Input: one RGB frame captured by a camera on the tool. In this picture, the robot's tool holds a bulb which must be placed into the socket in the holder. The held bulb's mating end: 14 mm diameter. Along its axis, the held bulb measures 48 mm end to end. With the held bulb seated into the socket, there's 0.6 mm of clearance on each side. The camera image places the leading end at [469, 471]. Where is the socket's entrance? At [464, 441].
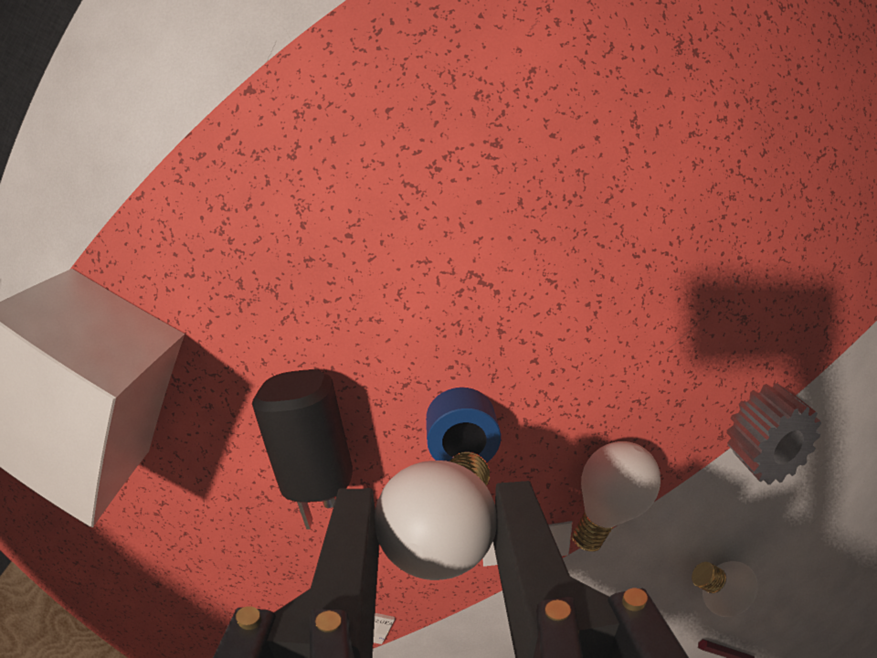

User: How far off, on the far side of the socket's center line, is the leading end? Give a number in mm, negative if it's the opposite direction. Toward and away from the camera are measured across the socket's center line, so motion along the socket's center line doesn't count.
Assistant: 0
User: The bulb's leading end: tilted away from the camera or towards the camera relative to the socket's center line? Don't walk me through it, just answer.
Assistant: away
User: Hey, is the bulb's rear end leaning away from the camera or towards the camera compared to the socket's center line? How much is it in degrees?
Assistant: towards, 15°
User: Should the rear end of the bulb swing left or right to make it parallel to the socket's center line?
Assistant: right
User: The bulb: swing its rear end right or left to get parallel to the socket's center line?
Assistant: right
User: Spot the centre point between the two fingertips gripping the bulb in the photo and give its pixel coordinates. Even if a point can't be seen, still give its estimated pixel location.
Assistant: [435, 517]
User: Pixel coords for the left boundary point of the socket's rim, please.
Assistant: [442, 444]
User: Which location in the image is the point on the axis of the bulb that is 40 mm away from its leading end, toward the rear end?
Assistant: [425, 535]
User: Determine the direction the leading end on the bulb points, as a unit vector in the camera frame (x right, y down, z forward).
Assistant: [0.32, -0.14, 0.94]
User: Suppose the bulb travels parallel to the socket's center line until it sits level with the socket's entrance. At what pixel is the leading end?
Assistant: [464, 441]
